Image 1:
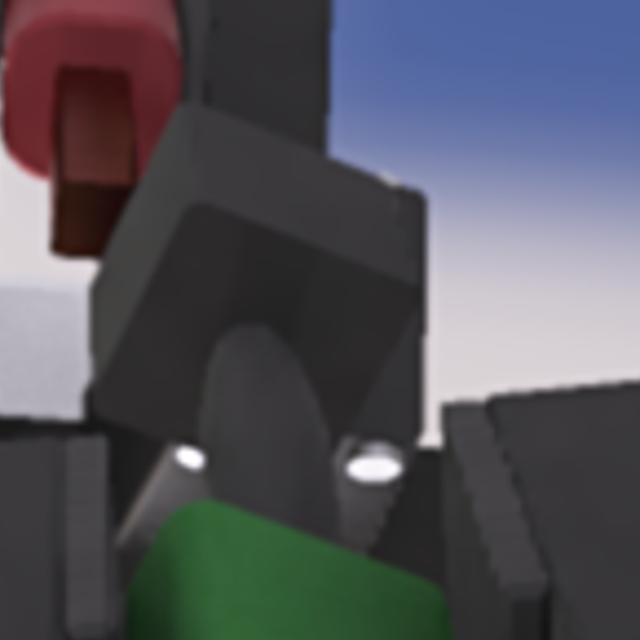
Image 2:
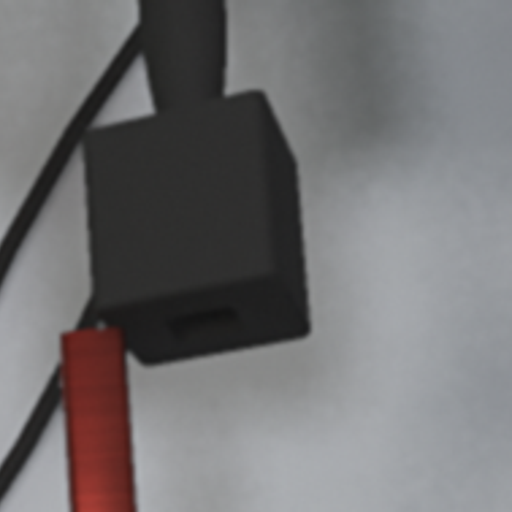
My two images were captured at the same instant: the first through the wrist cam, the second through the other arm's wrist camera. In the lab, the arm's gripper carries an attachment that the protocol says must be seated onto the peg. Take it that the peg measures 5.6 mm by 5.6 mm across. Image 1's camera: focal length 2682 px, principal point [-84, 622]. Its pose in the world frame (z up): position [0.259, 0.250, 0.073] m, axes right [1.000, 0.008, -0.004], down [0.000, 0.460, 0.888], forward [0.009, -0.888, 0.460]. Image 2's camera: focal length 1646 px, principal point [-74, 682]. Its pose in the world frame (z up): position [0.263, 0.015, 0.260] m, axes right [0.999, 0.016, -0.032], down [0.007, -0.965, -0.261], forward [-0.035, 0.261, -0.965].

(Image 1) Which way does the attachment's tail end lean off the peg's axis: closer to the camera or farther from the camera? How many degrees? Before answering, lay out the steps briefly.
If it were straight, the attachment would be seen about 23° from end-on
It's seen about 25° from end-on
Its tail end leans 25 - 23 = 2° farther from the camera, so its leading end points closer to the camera
So: 2° farther

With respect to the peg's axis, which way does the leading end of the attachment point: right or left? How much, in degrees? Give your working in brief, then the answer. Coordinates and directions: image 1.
Leading end at [238, 240]
30 mm back along its center line: [267, 464]
If it were straight, that would be at [270, 446]
The difference has a component of 3.5 px left
At about 17.85 px/mm, that's 3.5 / 17.85 = 0.2 mm
Its tail end leans asin(0.2 / 30) = 0° that way
So: 0°

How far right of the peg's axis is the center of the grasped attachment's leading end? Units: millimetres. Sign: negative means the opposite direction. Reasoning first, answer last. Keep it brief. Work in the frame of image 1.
Leading end at [238, 240], peg at [94, 222]
Gap along the axis ≈ 0.8 mm
Pushed straight on, it lands at [237, 236]
Its miss has a component of 141.7 px right
Scale that way ≈ 15.18 px/mm
Offset = 141.7 / 15.18 = 9.3 mm
So: 9.3

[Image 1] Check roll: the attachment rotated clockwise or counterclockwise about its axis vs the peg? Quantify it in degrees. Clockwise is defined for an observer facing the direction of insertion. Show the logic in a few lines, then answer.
Across its leading end, its midline runs from [130, 198] to [344, 283]
Matched to the peg, that would run from [120, 231] to [356, 250]
So it's rolled about 18° clockwise
So: 18° clockwise

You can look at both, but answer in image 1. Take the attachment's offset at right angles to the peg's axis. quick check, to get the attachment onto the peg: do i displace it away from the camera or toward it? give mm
toward the camera, 2.1 mm

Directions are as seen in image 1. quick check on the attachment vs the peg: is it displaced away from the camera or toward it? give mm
away from the camera, 2.1 mm
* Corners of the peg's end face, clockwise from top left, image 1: [55, 178], [141, 185], [131, 264], [47, 258]
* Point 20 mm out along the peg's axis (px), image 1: [98, 349]
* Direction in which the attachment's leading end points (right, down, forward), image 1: [0.05, -0.54, 0.84]
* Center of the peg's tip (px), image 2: [92, 342]
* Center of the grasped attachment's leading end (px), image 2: [204, 325]
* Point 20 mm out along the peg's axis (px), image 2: [79, 130]
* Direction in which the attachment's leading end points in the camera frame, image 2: [0.04, 0.98, -0.17]
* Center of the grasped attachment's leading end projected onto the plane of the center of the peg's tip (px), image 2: [205, 333]
